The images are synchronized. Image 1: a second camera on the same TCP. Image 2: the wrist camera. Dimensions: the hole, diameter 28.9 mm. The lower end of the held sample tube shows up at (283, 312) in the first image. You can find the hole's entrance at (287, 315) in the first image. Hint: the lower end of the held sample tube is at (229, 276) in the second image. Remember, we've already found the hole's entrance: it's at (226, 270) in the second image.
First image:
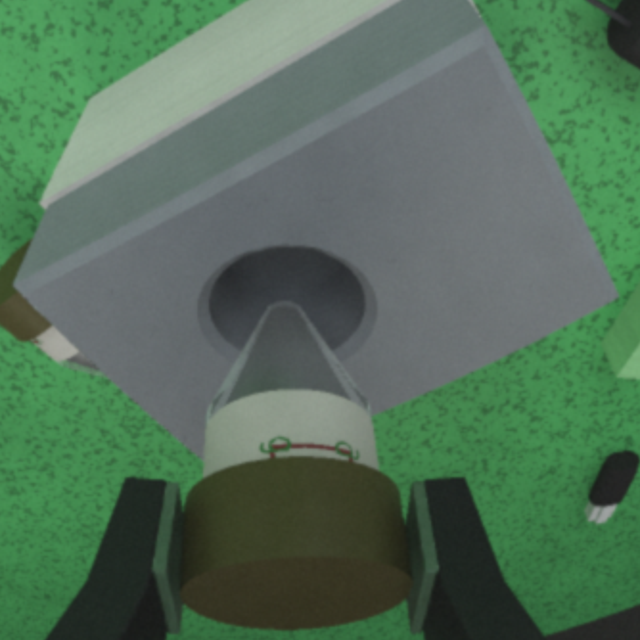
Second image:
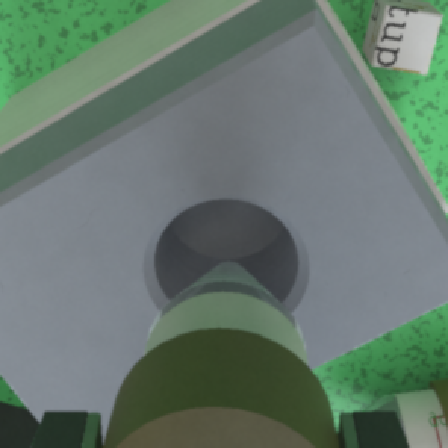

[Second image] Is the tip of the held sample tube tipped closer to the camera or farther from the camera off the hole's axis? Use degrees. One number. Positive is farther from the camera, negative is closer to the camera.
6
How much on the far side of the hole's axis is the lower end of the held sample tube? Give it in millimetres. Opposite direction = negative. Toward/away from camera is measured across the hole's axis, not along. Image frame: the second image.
1
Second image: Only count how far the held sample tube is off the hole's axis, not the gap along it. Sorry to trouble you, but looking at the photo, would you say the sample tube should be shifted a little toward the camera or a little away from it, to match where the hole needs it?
toward
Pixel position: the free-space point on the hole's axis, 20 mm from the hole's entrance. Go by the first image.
(288, 397)
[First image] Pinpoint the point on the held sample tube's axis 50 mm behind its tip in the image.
(295, 571)
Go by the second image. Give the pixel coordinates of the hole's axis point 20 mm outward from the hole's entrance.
(225, 345)
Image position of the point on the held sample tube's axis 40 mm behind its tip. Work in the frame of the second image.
(222, 433)
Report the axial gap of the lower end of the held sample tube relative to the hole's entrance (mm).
1 mm
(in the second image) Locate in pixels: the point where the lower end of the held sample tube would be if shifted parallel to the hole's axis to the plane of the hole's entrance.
(229, 275)
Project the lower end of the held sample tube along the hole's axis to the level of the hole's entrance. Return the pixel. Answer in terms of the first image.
(283, 310)
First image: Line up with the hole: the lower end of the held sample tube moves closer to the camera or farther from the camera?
Farther
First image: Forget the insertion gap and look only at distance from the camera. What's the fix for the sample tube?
Move it away from the camera.
